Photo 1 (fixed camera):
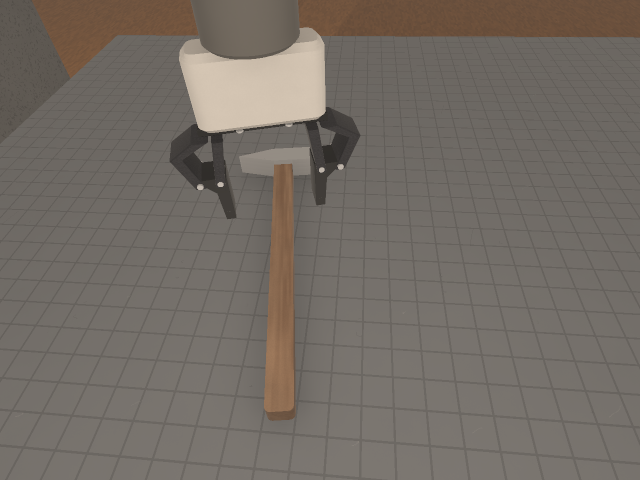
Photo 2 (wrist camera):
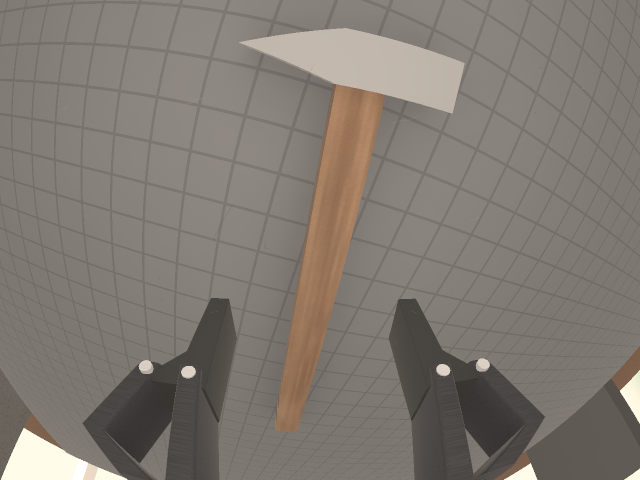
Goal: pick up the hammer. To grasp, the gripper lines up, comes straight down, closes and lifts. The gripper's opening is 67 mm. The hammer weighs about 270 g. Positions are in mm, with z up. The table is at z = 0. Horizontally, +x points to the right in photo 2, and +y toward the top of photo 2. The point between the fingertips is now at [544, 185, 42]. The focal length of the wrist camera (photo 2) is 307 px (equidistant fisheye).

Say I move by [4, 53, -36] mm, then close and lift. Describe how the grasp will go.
It's held firmly, and lifts cleanly.
